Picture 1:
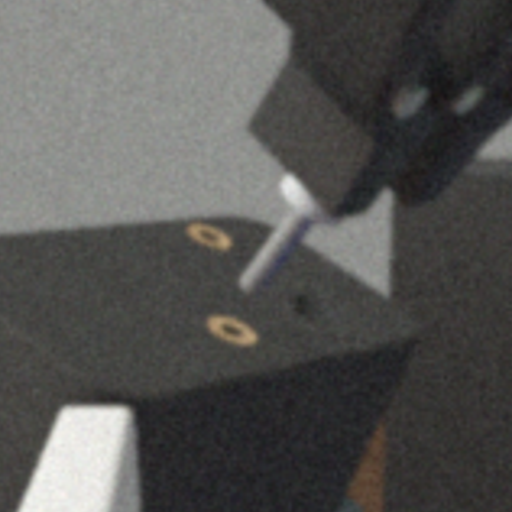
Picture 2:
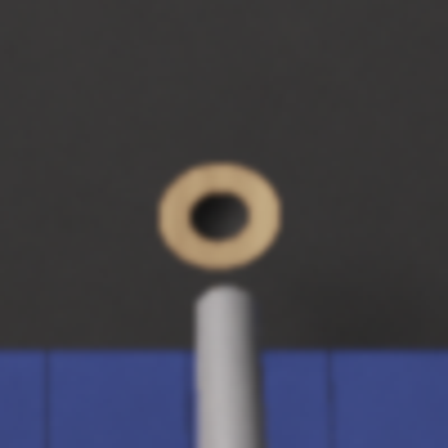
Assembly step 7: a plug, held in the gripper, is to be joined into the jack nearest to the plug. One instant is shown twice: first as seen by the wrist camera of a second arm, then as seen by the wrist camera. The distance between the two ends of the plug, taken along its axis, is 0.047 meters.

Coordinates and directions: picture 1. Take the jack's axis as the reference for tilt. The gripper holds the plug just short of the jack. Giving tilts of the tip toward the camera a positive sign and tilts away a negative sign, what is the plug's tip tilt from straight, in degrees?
-8°
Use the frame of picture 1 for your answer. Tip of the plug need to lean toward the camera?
Yes
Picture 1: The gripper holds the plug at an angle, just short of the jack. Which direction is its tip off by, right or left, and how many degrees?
Left, 12 degrees
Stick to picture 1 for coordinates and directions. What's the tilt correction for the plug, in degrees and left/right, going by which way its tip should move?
12° right
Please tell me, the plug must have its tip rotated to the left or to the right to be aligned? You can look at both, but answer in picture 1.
To the right.
